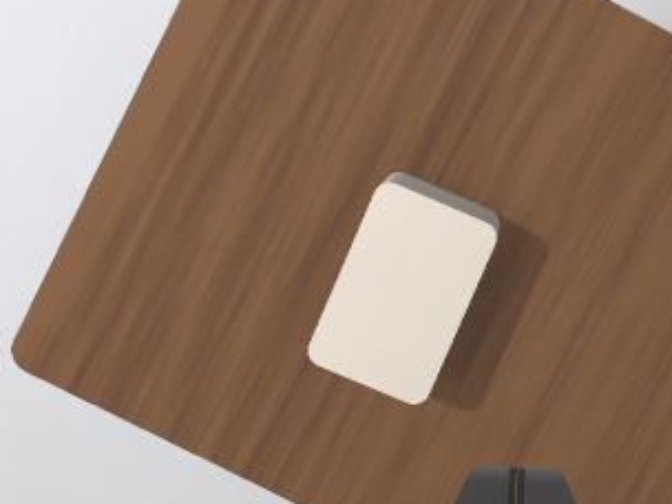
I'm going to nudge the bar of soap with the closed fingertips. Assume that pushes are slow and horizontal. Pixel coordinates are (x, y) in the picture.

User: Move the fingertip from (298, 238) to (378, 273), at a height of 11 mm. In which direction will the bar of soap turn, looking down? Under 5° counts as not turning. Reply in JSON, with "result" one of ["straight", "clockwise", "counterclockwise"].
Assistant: {"result": "straight"}
